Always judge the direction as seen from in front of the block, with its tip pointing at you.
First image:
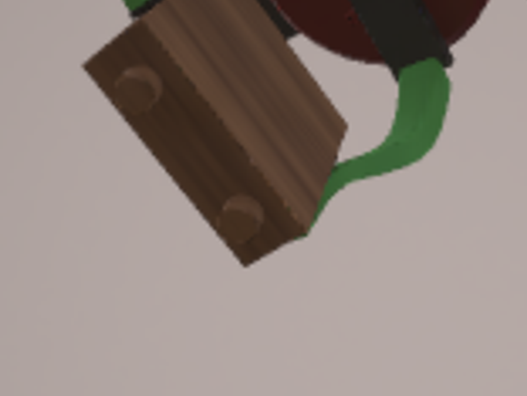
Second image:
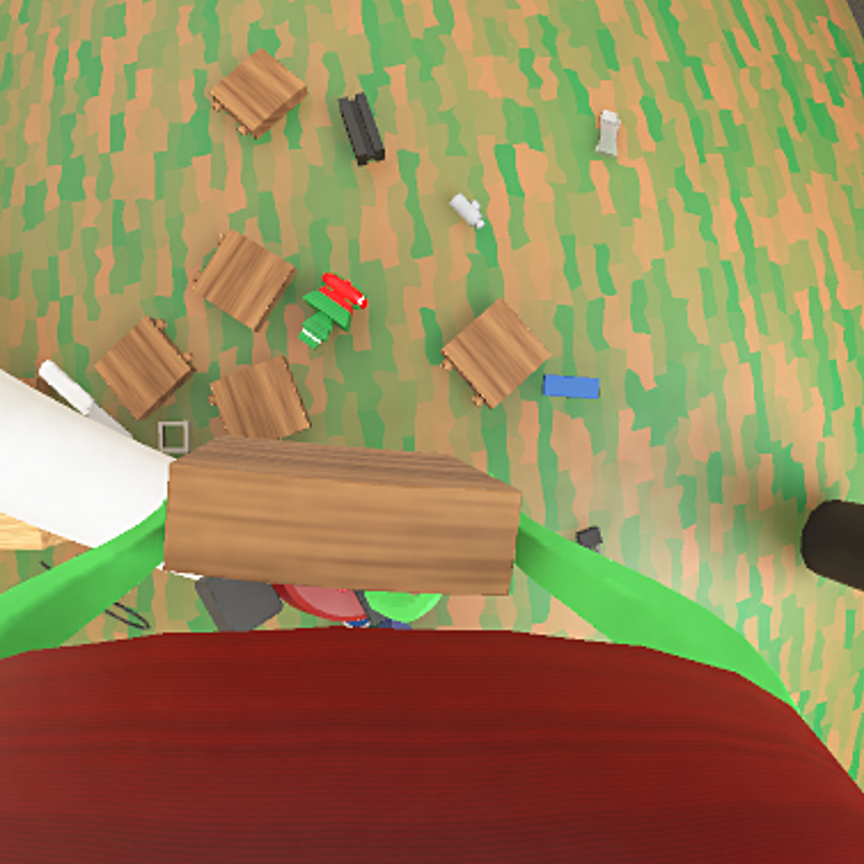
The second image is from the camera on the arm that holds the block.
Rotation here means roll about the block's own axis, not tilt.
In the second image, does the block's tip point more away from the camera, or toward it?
away
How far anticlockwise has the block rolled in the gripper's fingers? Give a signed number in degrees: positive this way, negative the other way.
6
